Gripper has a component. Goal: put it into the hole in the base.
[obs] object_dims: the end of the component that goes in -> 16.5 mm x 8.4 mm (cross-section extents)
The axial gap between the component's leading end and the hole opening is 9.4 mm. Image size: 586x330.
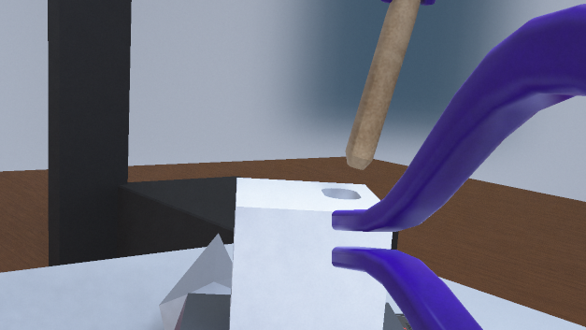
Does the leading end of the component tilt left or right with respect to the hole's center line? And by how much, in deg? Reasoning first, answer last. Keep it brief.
Leading end at (355, 166)
50 mm back along its center line: (399, 19)
If it were straight, that would be at (368, 13)
The difference has a component of 31.7 px right
At about 3.11 px/mm, that's 31.7 / 3.11 = 10.2 mm
Its tail end leans asin(10.2 / 50) = 12° that way, so its leading end points left
So: left, 12 degrees
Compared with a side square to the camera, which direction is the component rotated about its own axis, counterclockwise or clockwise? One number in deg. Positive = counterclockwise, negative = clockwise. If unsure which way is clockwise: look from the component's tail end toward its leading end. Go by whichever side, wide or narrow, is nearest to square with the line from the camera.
10
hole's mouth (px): (341, 193)
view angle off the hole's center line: 80 degrees
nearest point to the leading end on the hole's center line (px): (343, 166)
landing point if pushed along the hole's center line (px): (352, 194)
